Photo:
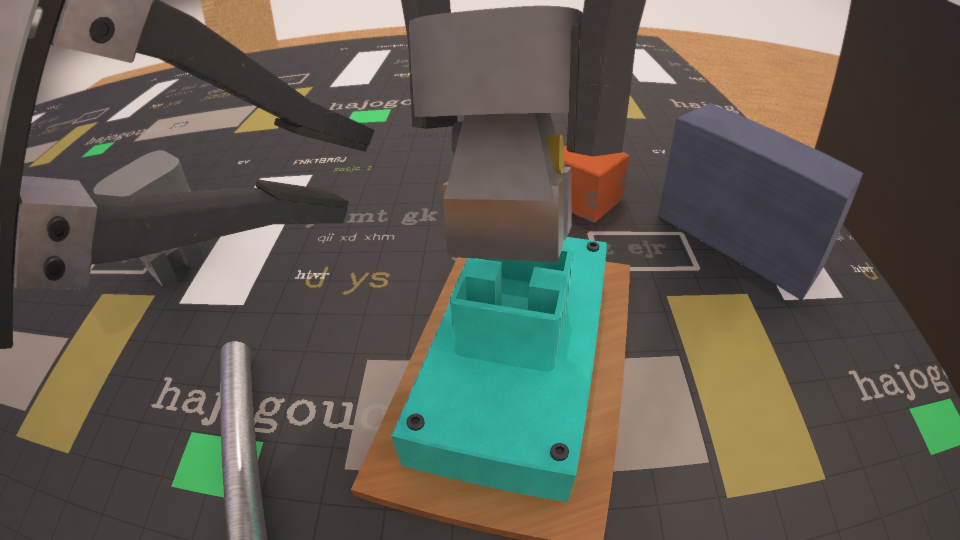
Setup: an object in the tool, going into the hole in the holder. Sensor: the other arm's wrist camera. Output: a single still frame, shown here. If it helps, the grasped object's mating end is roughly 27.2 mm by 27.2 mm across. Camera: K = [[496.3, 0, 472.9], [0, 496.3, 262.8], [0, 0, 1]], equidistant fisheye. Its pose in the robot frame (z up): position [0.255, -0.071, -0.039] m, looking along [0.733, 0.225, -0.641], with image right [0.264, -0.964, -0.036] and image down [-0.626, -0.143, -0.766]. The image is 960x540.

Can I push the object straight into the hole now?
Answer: No. Tilt the object's top 3 degrees to the right and 20 degrees toward the viewer, pivoting on its leading end. Move the object 7.0 mm away from the viewer. Then slide it straight in.
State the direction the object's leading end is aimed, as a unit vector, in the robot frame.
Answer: [-0.33, -0.11, -0.94]
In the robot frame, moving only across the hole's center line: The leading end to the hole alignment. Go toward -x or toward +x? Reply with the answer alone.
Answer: +x
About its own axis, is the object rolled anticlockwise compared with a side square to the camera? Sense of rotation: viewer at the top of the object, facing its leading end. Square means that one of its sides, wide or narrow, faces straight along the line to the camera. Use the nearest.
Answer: no
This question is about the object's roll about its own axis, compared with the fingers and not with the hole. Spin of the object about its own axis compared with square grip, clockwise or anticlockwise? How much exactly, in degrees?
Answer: 31 degrees anticlockwise
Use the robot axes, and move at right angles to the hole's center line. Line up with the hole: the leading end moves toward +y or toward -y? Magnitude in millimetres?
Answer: 0.9 mm +y
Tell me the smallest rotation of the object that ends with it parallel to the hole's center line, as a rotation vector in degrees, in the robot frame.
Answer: [6, -19, 0]
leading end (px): (513, 243)
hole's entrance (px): (514, 273)
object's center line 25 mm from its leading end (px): (510, 148)
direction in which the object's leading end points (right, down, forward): [0.05, 0.94, 0.34]
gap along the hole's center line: 16.6 mm
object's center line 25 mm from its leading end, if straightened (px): (515, 158)
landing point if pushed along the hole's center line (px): (512, 289)
